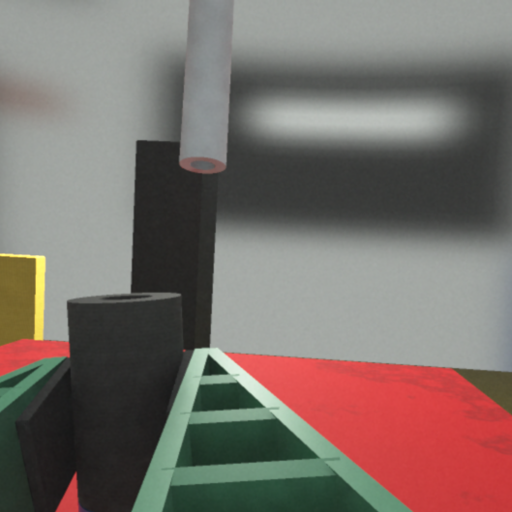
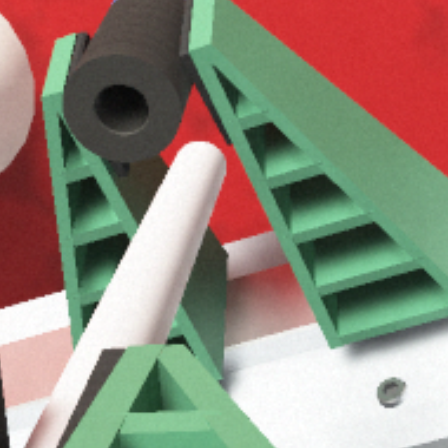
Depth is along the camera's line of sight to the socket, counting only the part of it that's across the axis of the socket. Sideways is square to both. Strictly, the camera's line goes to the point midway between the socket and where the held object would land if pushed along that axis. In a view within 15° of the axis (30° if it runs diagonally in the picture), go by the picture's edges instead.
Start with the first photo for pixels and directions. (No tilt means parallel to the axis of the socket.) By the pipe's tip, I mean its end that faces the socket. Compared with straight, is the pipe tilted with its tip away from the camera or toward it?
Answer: It's tilted with its tip toward the camera.
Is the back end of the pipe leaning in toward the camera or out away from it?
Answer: away
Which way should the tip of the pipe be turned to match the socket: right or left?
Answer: Right
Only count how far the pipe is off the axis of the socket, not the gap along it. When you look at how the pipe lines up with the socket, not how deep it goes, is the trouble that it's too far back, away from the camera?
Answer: No
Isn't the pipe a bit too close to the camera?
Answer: Yes
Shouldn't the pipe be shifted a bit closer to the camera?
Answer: No
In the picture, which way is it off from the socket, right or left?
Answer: right
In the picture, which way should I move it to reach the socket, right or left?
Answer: left
